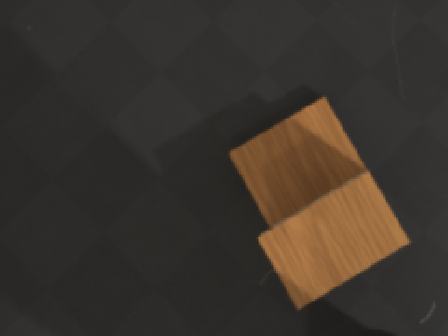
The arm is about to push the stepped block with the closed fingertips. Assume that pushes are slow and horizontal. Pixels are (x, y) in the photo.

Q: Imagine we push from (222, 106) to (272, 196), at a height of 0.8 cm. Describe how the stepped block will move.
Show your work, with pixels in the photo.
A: In the photo, it goes mostly down.
The center of mass is at (327, 218).
The push's line passes left of the center of mass.
Pushing down, left of the center of mass, turns it counterclockwise.
Answer: It slides, and turns counterclockwise by about 15° (seen from above).
